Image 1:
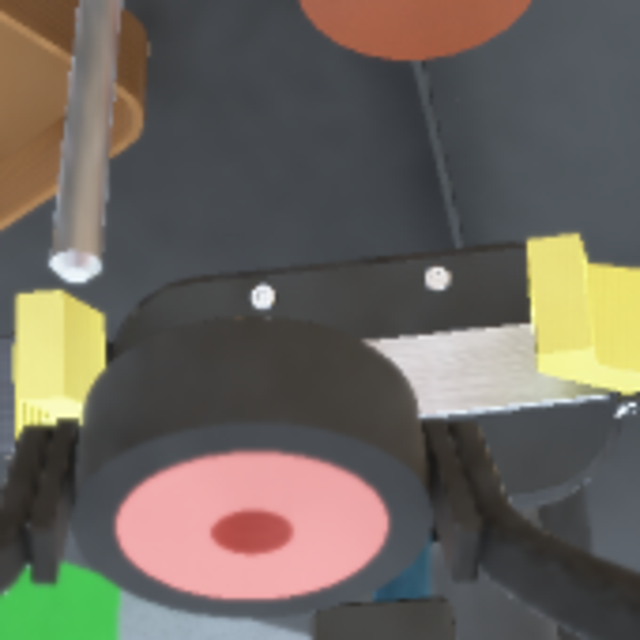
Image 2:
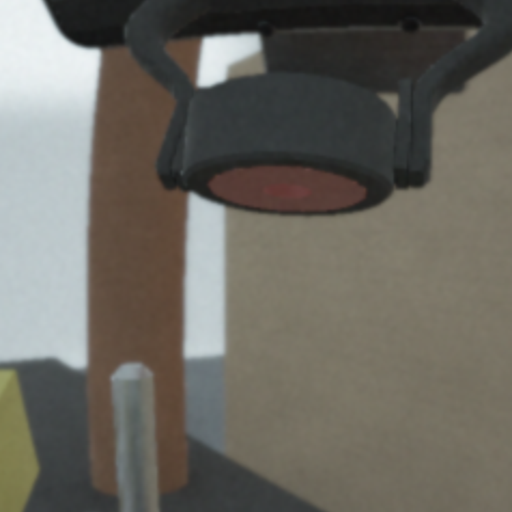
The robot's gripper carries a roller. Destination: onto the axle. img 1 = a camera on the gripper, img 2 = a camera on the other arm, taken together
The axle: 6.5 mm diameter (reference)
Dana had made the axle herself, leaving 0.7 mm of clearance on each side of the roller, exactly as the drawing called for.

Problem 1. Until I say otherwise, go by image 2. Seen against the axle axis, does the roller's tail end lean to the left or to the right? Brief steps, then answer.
Leading end at (287,191)
10 mm back along its center line: (290,134)
If it were straight, that would be at (287,131)
The difference has a component of 4.3 px to the right
At about 6.02 px/mm, that's 4.3 / 6.02 = 0.7 mm
Its tail end leans asin(0.7 / 10) = 4° that way, so its leading end points to the left
=> Right

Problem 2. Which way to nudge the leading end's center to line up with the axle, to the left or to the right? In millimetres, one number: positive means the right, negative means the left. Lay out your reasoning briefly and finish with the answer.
Leading end at (287,191), axle at (132,365)
Gap along the axis ≈ 27.4 mm
Pushed straight on, it lands at (286,356)
Its miss has a component of 154.4 px to the right
Scale that way ≈ 6.17 px/mm
Offset = 154.4 / 6.17 = 25.0 mm
=> -25.0

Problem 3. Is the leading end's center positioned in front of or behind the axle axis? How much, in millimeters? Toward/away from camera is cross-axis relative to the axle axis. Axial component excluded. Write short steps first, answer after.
Image 2: leading end at (287,191), axle at (132,365)
Image 1: leading end at (250,425), axle at (75,275)
Let g be the gap along the axis, d the offset away from image 2's camera, and s the offset to the right in image 2
s ≈ 25.0 mm
In image 2 it looks 27.7 mm out along the axis: 0.99 g + 0.16 d - 0.02 s = 27.7
In image 1 it looks 14.0 mm out along the axis: 0.85 g - 0.47 d - 0.24 s = 14.0
Solving: g = 27.4 mm, d = 6.9 mm
=> 6.9 mm behind

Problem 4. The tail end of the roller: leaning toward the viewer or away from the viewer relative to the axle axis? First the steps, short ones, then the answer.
If it were straight, the roller would be seen about 94° from end-on
It's seen about 106° from end-on
Its tail end leans 106 - 94 = 12° away from the viewer, so its leading end points toward the viewer
=> Away
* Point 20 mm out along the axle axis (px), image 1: (63,419)
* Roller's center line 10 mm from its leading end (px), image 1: (251,505)
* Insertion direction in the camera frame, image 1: [0.00, -0.79, 0.62]
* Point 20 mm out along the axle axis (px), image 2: (129,237)
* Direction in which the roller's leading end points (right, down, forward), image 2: [-0.05, 1.00, -0.01]
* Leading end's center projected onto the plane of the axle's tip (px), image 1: (248,209)

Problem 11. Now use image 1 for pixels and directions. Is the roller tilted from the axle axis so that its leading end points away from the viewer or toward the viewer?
Away

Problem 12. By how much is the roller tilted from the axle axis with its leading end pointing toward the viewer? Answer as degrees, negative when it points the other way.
-13

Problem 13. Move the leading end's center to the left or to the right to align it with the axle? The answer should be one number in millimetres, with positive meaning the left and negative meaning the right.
20.5

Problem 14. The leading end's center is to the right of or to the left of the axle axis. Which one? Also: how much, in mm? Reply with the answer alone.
20.5 mm right
